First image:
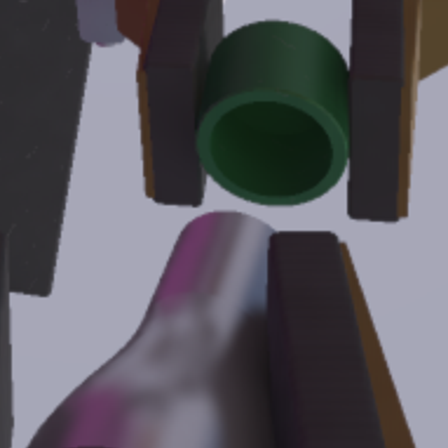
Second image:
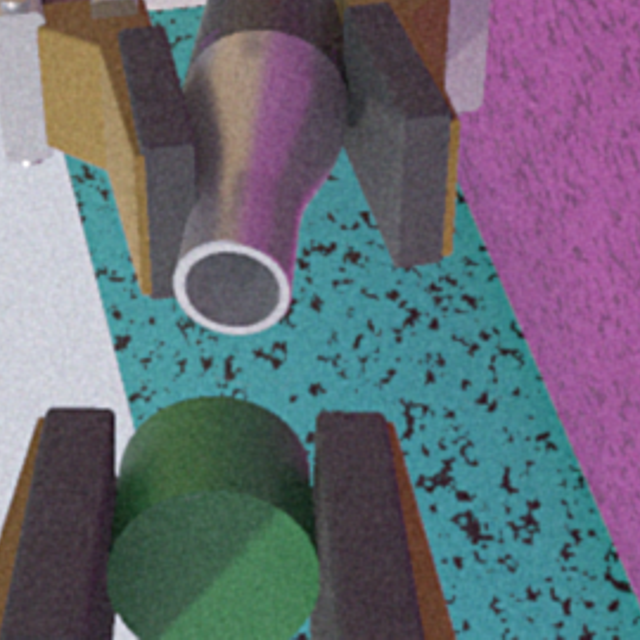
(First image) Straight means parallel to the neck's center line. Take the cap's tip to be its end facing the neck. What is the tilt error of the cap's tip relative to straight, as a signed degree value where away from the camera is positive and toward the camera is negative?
+7°

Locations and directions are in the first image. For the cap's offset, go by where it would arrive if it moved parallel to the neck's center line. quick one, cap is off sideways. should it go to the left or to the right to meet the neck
to the right

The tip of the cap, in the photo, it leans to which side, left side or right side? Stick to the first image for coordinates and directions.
right

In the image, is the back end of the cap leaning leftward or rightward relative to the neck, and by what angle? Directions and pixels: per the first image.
Leftward, 9°

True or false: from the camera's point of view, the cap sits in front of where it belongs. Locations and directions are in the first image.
False

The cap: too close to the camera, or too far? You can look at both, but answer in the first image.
Too far
